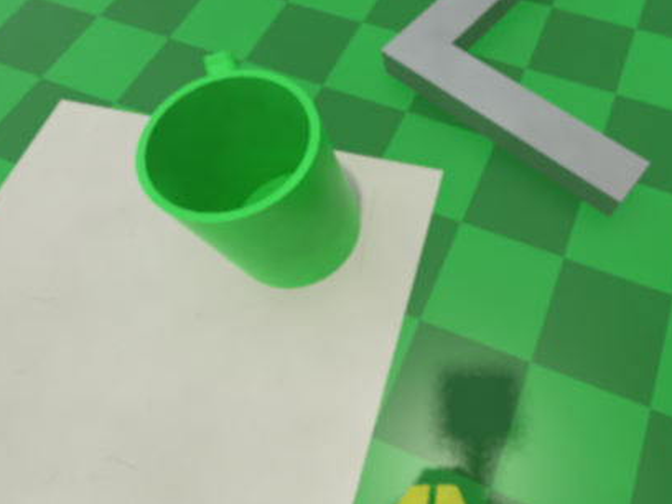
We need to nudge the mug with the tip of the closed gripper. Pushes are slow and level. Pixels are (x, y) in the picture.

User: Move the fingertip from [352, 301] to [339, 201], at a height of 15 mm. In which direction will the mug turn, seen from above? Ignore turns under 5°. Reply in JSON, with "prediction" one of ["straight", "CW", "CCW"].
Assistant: {"prediction": "CCW"}
